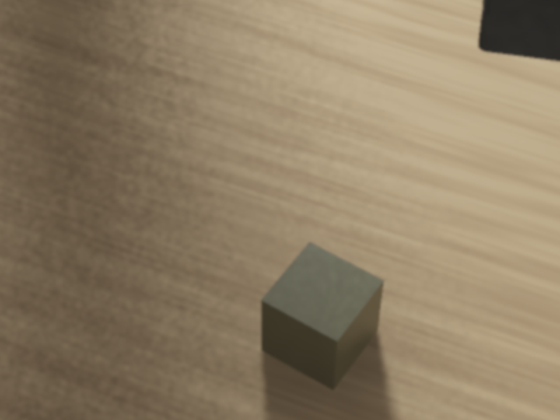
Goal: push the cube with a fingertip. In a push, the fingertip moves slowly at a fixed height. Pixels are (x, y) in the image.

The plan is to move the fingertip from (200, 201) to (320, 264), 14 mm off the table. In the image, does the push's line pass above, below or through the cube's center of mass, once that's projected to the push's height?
Above it

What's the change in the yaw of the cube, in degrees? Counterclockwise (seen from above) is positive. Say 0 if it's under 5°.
-51
